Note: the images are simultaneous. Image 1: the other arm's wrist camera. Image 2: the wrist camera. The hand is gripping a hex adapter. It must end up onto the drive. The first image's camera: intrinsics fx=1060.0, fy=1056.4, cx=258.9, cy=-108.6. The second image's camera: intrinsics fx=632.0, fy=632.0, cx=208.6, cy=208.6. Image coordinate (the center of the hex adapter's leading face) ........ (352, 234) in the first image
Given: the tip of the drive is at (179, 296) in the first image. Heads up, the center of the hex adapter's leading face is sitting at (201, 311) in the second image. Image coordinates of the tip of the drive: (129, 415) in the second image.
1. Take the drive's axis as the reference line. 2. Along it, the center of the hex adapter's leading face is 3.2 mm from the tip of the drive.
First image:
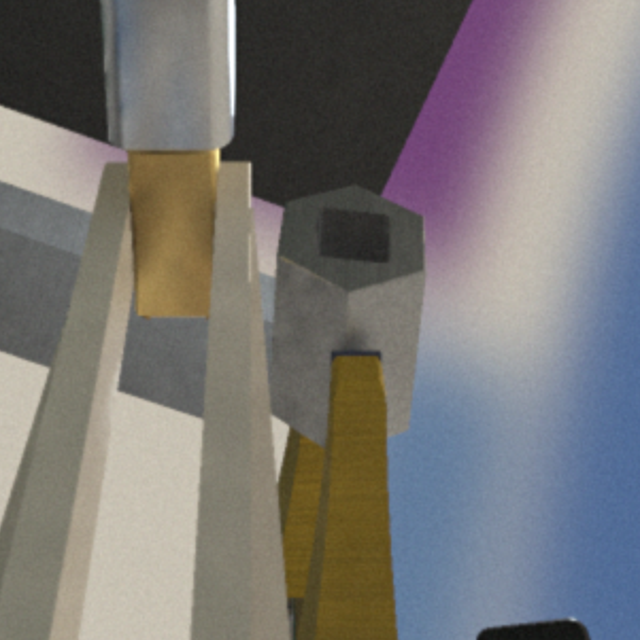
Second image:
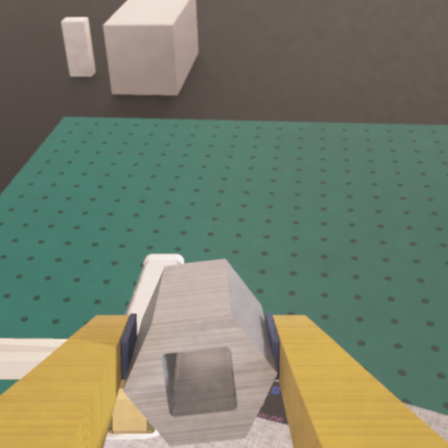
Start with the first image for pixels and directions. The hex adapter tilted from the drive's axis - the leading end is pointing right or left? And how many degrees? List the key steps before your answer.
Leading end at (352, 234)
20 mm back along its center line: (345, 322)
If it were straight, that would be at (349, 323)
The difference has a component of 3.5 px left
At about 5.47 px/mm, that's 3.5 / 5.47 = 0.6 mm
Its back end leans asin(0.6 / 20) = 2° that way, so its leading end points right
Final answer: 2 degrees right

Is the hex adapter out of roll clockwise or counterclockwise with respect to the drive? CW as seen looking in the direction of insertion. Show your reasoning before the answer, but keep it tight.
Across its leading end, its midline runs from (280, 227) to (425, 242)
Matched to the drive, that would run from (280, 232) to (424, 236)
So it's rolled about 7° counterclockwise
Final answer: counterclockwise

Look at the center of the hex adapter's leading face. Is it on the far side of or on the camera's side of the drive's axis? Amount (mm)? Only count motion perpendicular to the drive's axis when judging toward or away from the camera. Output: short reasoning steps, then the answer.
The first image: leading end at (352, 234), drive at (179, 296)
The second image: leading end at (201, 311), drive at (129, 415)
Let g be the gap along the axis, d the offset away from the first image's camera, and s the offset to the right in the first image
s ≈ 28.8 mm
In the first image it looks -8.2 mm out along the axis: 0.74 g - 0.67 d + 0.07 s = -8.2
In the second image it looks 11.0 mm across the axis (right is positive): 0.97 d - 0.26 s = 11.0
Solving: g = 3.5 mm, d = 19.1 mm
Final answer: 19.1 mm to the far side
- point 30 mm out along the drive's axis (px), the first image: (184, 436)
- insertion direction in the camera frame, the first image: [0.00, -0.93, -0.36]
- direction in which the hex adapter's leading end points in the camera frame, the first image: [0.03, -0.93, -0.37]
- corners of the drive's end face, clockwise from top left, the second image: (108, 396), (149, 396), (150, 433), (109, 433)
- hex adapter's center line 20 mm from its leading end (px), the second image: (200, 346)
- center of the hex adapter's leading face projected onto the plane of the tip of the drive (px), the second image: (201, 307)
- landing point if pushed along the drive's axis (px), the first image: (353, 219)

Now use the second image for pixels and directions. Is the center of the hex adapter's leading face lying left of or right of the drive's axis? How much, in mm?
13.6 mm right

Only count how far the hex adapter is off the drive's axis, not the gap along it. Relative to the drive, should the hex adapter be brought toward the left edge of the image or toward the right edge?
It should be brought toward the left edge.
